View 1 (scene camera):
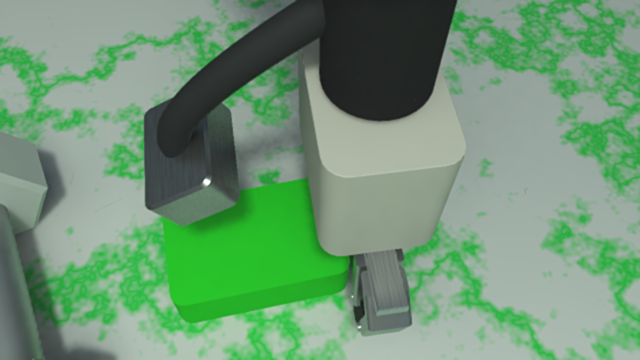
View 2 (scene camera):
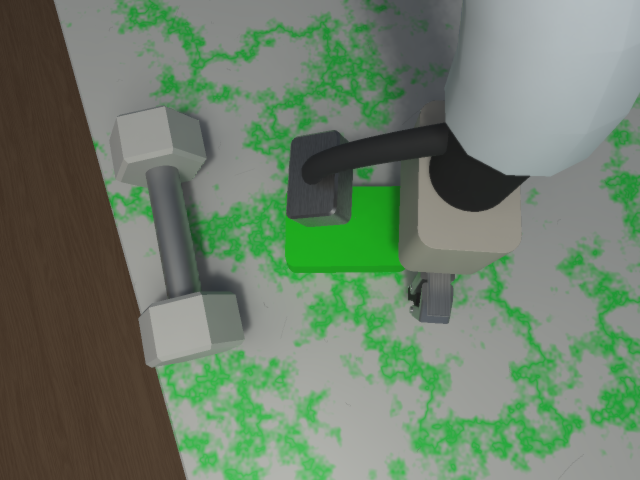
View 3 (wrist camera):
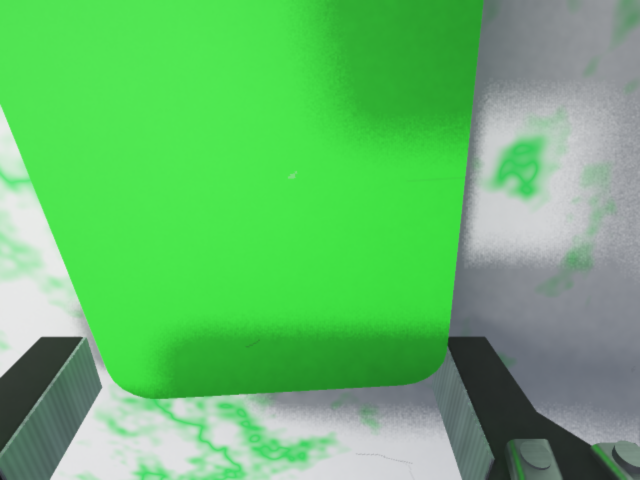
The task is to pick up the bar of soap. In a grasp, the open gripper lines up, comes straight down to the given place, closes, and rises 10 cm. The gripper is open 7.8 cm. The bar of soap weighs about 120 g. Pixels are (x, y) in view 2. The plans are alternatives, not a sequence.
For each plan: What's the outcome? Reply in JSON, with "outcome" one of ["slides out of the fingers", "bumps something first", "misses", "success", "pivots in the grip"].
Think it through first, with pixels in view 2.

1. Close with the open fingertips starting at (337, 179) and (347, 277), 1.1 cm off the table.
Way in: clear.
The fingers overlap it by 1.7 cm from their tips.
Width at the pads: 6.1 cm
Once gripped, the pads press on it head-on.
Weight: about 120 g
Center of mass: (347, 230), 0.4 cm horizontally from the middle of where it's gripped
The pads can hold that.
Answer: {"outcome": "success"}

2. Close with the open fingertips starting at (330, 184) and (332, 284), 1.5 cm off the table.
Way in: clear.
The fingers overlap it by 1.2 cm from their tips.
Width at the pads: 6.0 cm
Once gripped, the pads press on it head-on.
Weight: about 120 g
Center of mass: (347, 230), 1.2 cm horizontally from the middle of where it's gripped
The pads can hold that.
Answer: {"outcome": "success"}

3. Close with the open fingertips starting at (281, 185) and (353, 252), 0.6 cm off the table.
Way in: a finger hits the bar of soap at (348, 254).
Answer: {"outcome": "bumps something first"}
